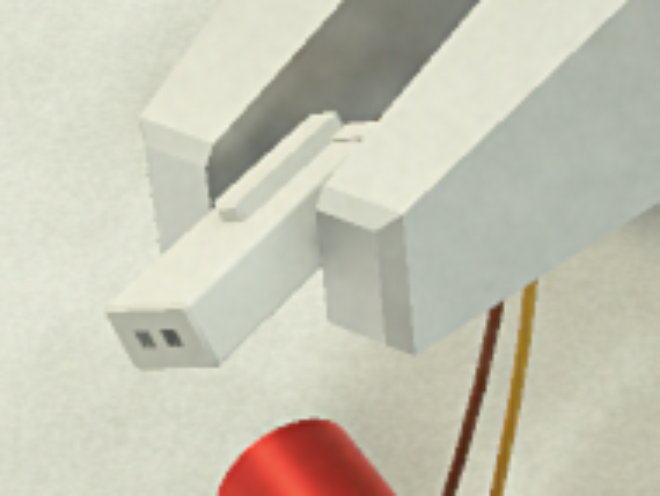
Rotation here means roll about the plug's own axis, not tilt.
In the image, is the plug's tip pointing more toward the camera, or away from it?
Toward
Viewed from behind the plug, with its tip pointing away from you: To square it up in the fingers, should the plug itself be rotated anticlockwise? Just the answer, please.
Yes
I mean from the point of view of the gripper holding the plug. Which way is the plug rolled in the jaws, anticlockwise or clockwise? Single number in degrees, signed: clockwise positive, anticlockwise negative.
25
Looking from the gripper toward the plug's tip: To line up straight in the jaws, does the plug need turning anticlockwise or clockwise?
Anticlockwise
